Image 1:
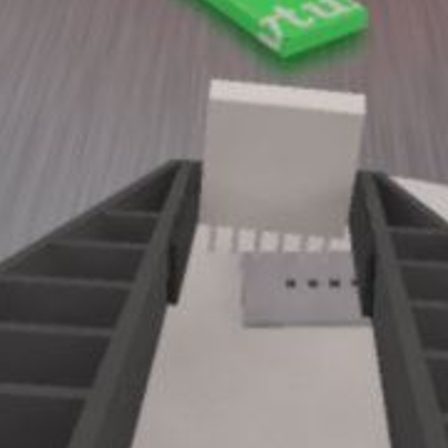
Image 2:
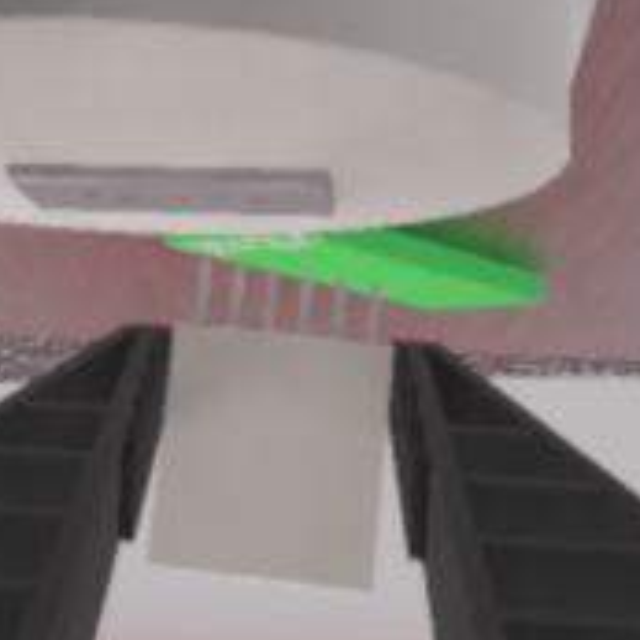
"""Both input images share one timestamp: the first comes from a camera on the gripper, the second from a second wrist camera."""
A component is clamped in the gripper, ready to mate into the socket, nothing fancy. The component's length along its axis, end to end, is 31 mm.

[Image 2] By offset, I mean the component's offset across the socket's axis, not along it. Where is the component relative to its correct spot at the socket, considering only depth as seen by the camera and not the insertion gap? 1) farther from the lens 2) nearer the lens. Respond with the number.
2

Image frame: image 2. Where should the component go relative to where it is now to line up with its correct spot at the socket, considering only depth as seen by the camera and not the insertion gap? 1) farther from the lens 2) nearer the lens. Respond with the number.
1

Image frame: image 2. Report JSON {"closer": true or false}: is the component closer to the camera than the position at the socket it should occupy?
{"closer": true}

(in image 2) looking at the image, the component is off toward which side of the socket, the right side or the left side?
the right side

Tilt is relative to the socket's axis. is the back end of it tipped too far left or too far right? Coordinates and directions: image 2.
left

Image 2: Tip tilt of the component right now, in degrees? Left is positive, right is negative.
-4°
